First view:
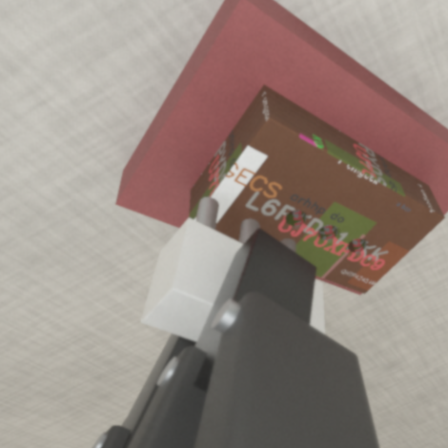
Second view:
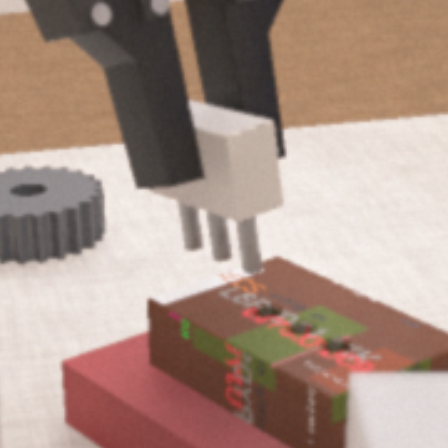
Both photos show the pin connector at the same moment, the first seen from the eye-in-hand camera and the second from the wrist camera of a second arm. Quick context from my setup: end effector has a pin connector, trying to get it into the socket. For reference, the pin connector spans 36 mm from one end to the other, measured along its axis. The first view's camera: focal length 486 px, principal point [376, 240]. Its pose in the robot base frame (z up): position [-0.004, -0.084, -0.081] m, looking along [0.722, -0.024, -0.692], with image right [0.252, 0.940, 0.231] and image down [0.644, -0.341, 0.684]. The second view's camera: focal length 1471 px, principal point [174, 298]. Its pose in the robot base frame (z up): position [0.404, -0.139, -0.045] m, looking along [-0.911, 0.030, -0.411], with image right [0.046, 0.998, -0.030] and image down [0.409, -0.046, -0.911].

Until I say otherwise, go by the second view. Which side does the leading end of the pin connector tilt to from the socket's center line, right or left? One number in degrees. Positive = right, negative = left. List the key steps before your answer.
Leading end at [222, 258]
30 mm back along its center line: [205, 138]
If it were straight, that would be at [220, 138]
The difference has a component of 14.8 px left
At about 4.31 px/mm, that's 14.8 / 4.31 = 3.4 mm
Its back end leans asin(3.4 / 30) = 7° that way, so its leading end points right
Answer: +7

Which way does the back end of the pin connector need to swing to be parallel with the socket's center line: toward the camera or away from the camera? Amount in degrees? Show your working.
Leading end at [222, 258]
30 mm back along its center line: [205, 138]
If it were straight, that would be at [220, 138]
The difference has a component of 0.9 px away from the camera
At about 1.35 px/mm, that's 0.9 / 1.35 = 0.7 mm
Its back end leans asin(0.7 / 30) = 1° that way, so its leading end points toward the camera
Answer: 1° toward

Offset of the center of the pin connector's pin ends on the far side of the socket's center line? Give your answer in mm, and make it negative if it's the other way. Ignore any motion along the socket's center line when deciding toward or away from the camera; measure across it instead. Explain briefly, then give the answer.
The second view: leading end at [222, 258], socket at [301, 327]
The first view: leading end at [250, 225], socket at [328, 234]
Let g be the gap along the axis, d the offset away from the second view's camera, and s the offset to the right in the second view
s ≈ -18.3 mm
In the second view it looks 16.4 mm out along the axis: 0.9 g + 0.43 d + 0.01 s = 16.4
In the first view it looks -7.1 mm out along the axis: 0.69 g - 0.72 d - 0.05 s = -7.1
Solving: g = 9.0 mm, d = 19.7 mm
Answer: +19.7
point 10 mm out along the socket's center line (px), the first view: [333, 257]
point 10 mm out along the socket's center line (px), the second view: [301, 287]
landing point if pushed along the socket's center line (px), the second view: [223, 292]
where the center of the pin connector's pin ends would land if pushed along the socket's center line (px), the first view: [248, 203]
